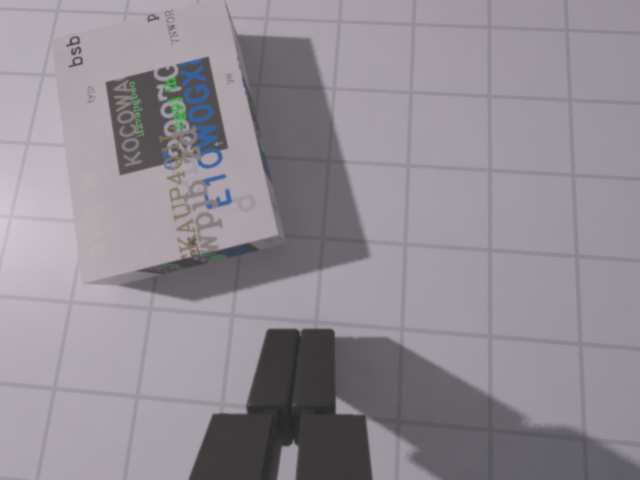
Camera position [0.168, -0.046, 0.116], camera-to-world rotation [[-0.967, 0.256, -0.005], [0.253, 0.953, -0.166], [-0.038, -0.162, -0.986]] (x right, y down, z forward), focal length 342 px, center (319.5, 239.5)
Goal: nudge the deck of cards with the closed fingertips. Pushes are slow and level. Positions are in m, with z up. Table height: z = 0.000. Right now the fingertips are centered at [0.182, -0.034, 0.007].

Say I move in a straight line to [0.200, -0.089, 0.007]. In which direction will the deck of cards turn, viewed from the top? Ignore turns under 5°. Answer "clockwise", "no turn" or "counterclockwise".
no turn

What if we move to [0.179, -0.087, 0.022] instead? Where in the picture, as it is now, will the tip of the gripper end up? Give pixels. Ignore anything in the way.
[260, 167]

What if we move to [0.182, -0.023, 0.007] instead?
[310, 383]
